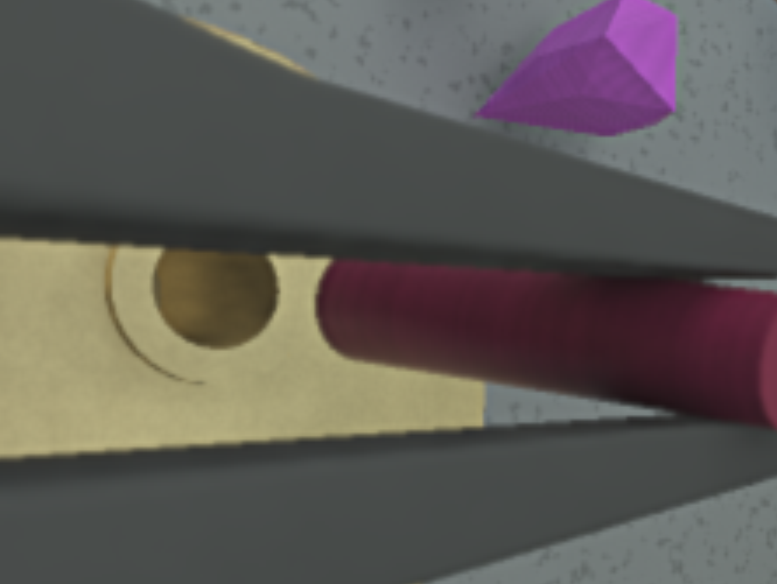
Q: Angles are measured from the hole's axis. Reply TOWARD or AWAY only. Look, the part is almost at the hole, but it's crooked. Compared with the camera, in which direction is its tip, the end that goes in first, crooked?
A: TOWARD

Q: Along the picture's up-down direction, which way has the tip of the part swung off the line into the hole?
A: Upward

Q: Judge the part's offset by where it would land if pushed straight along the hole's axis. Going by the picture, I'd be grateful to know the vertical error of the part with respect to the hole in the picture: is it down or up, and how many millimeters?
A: Down, 2 mm

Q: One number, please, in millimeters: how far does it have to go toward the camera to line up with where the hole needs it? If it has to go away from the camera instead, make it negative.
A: -3 mm

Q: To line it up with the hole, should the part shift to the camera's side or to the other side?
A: the other side

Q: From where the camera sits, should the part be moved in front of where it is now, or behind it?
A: behind
